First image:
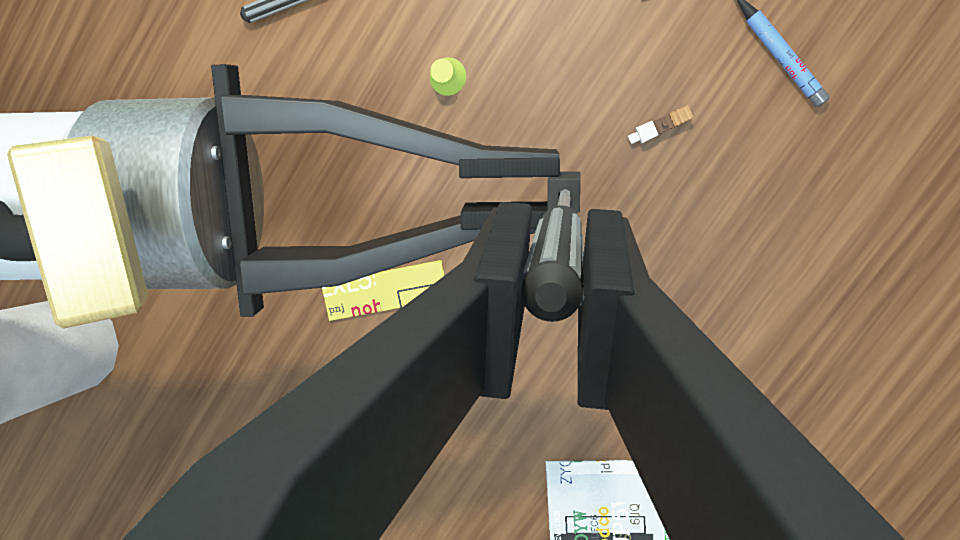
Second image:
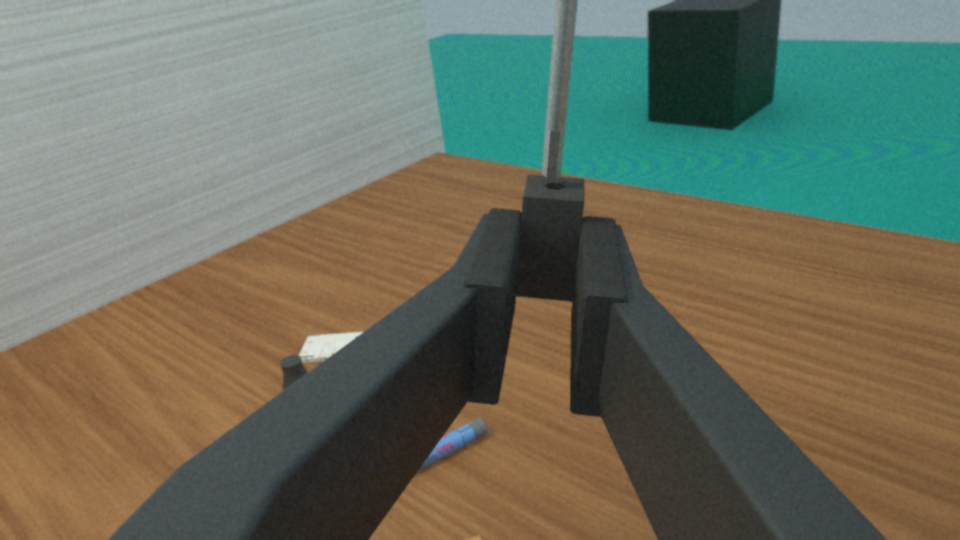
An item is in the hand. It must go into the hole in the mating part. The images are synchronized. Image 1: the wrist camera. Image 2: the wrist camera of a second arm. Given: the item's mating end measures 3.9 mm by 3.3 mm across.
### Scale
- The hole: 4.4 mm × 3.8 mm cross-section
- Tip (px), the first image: x=565, y=194
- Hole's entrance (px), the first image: x=563, y=195
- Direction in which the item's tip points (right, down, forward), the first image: [0.14, -0.25, 0.96]
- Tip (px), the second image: x=551, y=175
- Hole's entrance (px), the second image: x=554, y=186
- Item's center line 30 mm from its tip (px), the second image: x=565, y=21
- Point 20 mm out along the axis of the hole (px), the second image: x=564, y=88
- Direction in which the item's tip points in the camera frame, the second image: [-0.03, 0.87, 0.49]
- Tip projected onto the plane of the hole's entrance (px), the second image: x=550, y=184
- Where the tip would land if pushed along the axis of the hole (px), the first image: x=565, y=193
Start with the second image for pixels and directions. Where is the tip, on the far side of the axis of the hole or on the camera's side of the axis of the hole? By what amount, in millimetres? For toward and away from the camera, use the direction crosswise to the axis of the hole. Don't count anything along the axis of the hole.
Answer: Far side, 1 mm
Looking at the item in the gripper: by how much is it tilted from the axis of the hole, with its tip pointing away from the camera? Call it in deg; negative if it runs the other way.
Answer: 0
